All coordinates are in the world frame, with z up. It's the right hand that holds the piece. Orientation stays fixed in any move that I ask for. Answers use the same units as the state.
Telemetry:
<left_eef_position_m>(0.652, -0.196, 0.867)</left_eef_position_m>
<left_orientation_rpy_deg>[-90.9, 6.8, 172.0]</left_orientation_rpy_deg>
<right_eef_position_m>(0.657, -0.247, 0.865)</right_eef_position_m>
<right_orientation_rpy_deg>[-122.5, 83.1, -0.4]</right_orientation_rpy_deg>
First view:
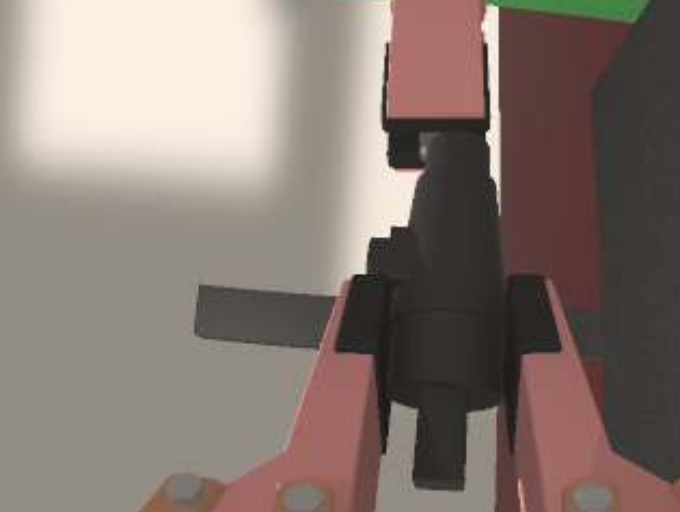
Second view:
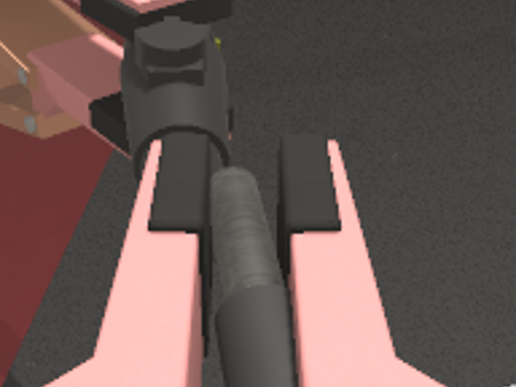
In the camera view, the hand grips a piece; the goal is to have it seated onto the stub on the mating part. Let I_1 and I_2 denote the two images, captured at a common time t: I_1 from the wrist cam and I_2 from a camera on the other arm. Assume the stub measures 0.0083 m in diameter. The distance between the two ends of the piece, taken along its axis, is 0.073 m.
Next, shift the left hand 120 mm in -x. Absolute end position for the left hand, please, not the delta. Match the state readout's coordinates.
(0.532, -0.196, 0.867)
